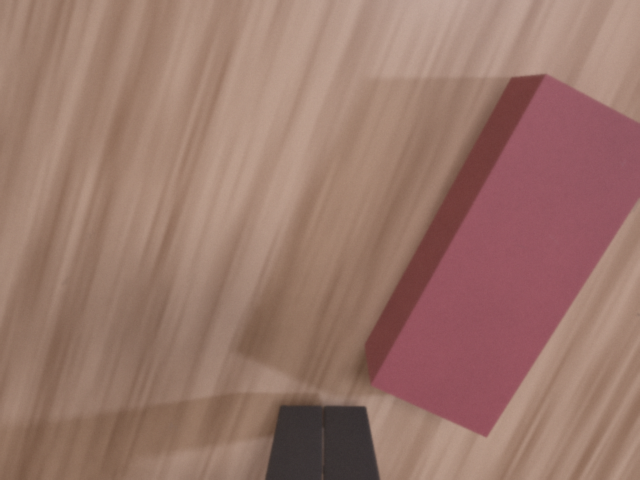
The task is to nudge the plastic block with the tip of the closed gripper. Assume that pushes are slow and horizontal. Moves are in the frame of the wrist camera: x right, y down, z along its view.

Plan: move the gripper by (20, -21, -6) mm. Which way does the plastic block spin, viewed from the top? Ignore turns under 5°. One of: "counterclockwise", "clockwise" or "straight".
straight
